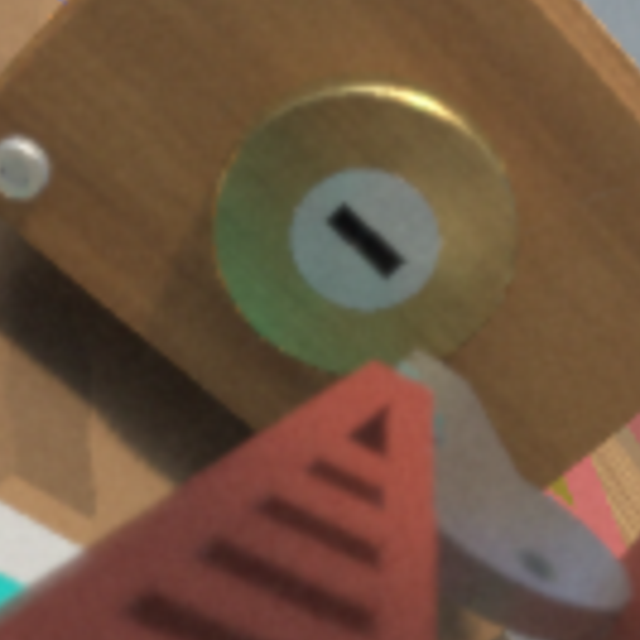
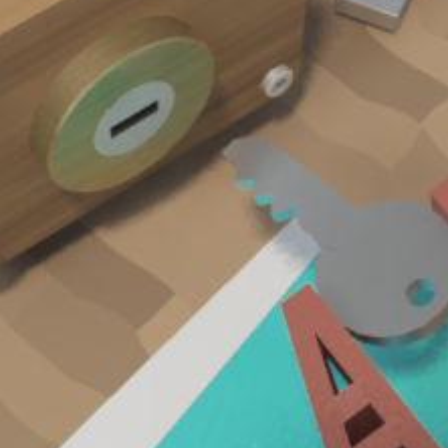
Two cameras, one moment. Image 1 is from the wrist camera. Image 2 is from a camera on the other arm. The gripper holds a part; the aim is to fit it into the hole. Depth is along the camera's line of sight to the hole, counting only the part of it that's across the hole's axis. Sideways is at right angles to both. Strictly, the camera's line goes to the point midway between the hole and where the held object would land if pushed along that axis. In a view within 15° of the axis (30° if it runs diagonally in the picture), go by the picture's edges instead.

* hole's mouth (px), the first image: (365, 241)
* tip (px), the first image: (417, 366)
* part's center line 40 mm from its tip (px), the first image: (530, 600)
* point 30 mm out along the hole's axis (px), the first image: (359, 383)
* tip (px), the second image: (230, 149)
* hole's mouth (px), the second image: (134, 119)
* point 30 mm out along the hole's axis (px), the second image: (259, 263)
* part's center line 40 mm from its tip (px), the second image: (433, 306)
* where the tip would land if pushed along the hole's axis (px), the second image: (183, 97)
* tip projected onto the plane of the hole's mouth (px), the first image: (415, 313)

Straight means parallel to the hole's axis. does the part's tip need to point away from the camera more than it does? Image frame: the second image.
no

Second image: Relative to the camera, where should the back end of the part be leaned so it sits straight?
Away from the camera

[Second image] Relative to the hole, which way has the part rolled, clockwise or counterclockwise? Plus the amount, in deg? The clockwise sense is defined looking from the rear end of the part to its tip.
counterclockwise, 16 degrees

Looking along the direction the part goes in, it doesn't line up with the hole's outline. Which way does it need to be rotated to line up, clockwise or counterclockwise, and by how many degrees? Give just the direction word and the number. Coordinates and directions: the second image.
clockwise 16

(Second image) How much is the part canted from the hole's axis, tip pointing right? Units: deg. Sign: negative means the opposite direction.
-9

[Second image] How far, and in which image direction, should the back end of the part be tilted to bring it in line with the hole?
9° to the left

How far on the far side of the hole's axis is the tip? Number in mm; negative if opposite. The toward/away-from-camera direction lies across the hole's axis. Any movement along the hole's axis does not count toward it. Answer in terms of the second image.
5

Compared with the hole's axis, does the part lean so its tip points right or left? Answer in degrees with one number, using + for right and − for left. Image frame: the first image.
-11
